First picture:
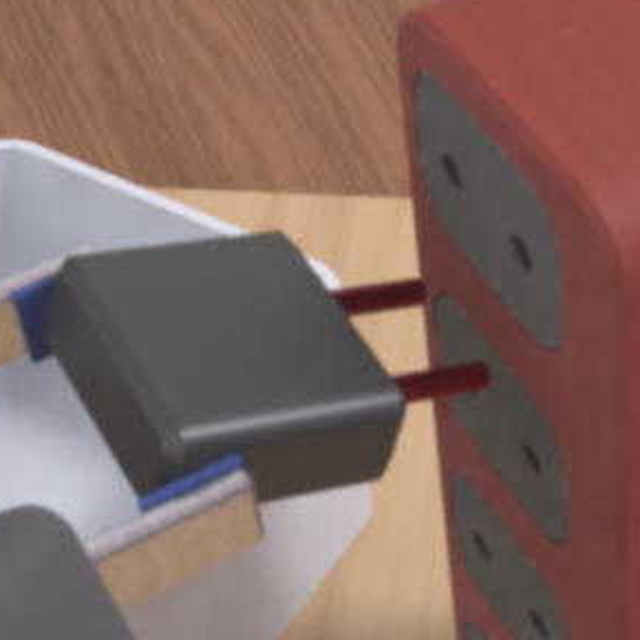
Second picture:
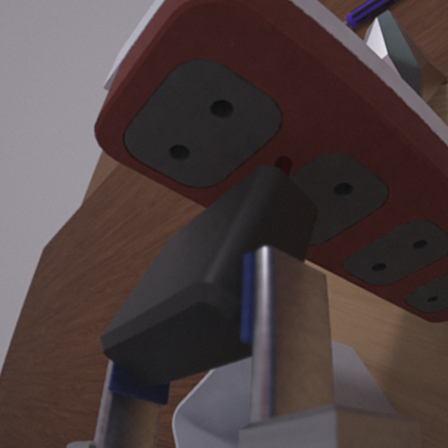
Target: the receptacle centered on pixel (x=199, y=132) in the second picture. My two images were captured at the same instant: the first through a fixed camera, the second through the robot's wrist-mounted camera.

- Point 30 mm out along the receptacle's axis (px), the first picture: (294, 298)
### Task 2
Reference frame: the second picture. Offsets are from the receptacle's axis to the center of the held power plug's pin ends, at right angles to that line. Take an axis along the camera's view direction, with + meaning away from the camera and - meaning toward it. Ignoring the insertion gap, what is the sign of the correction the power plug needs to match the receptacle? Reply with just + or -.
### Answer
-
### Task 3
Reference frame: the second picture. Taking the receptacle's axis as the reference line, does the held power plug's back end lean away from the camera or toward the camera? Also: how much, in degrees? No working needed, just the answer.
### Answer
Toward, 12 degrees
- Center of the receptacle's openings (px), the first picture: (485, 212)
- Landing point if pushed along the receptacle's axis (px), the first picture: (498, 310)
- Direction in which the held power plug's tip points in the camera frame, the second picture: [0.39, -0.54, 0.75]
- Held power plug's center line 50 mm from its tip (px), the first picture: (133, 383)
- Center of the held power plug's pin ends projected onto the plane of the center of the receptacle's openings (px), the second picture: (259, 161)
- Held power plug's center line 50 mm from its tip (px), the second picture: (180, 333)
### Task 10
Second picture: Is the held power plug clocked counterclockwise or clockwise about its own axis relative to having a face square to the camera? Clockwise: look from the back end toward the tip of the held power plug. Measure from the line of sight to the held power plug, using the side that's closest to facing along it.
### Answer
Clockwise
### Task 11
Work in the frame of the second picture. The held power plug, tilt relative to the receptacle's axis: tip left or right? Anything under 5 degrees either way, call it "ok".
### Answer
Right
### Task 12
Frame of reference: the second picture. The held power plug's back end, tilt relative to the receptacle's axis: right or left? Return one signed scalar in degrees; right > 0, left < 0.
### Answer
-17
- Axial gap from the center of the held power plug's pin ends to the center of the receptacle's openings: 7.9 mm
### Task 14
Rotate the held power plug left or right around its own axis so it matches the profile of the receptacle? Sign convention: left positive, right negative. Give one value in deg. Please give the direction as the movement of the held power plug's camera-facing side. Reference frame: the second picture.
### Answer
0
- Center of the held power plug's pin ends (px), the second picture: (259, 182)
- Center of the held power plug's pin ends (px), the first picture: (451, 332)
